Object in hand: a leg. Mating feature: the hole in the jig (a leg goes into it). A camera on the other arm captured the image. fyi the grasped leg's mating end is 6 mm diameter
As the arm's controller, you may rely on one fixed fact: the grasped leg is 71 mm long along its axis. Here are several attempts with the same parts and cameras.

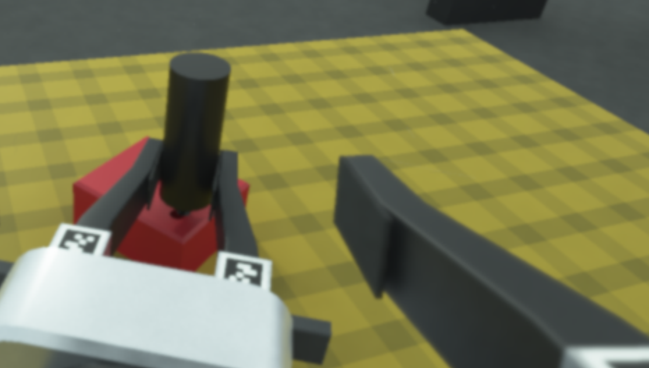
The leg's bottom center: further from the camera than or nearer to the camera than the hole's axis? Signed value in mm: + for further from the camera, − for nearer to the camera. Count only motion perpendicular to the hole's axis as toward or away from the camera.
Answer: +1.7
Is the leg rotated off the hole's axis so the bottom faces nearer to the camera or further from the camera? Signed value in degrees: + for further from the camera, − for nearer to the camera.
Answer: 0
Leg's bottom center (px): (184, 212)
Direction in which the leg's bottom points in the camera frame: [-0.08, 0.84, 0.53]

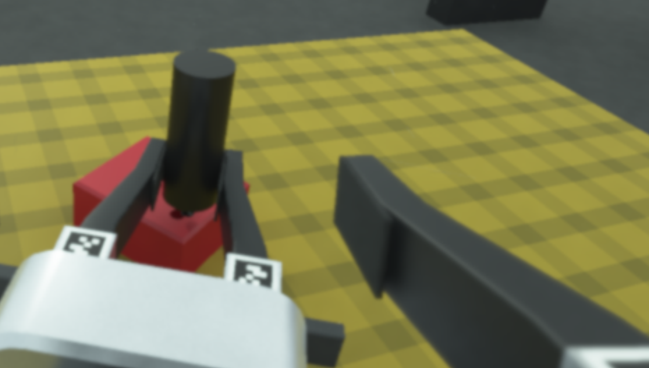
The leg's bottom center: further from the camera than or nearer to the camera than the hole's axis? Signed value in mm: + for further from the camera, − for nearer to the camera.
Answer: -2.1
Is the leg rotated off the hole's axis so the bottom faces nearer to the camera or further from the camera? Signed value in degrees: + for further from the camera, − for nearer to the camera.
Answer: 0
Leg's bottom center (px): (187, 213)
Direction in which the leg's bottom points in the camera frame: [-0.08, 0.84, 0.53]
